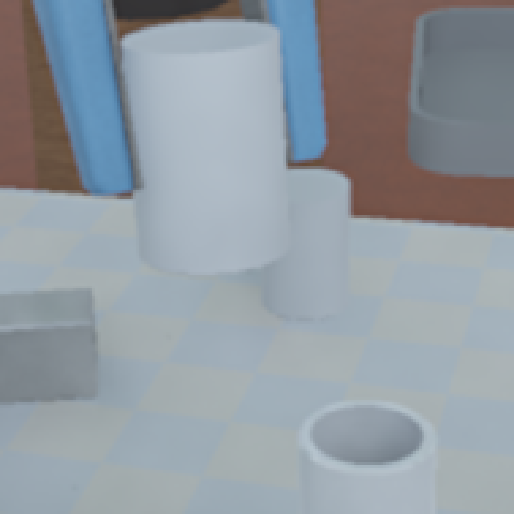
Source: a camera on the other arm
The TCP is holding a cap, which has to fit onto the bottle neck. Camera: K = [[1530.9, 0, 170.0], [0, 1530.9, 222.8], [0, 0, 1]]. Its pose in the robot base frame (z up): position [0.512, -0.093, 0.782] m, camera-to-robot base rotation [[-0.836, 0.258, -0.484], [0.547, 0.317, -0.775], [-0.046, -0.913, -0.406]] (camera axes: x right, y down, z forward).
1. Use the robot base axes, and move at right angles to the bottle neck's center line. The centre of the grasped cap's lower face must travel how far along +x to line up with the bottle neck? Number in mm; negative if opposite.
8.8
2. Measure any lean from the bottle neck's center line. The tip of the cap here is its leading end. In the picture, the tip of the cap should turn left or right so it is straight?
left
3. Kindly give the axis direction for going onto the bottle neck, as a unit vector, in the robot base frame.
[0.00, 0.00, -1.00]
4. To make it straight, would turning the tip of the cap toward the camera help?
No
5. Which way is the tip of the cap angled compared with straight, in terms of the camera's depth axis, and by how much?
Toward the camera, 5°
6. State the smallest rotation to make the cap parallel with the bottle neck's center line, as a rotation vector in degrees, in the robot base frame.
[-5, 2, 0]
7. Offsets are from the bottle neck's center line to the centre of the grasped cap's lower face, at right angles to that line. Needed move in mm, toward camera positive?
38.5 mm
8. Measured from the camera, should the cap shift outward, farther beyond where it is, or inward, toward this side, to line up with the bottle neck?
Inward
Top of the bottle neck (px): [366, 434]
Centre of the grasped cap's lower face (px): [214, 249]
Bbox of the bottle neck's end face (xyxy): [297, 399, 436, 472]
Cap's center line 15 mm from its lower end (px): [206, 139]
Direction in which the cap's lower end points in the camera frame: [0.07, 0.95, 0.32]
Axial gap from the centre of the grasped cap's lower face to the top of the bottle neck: 4.4 mm
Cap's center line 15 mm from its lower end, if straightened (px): [210, 142]
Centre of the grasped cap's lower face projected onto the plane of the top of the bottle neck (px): [215, 280]
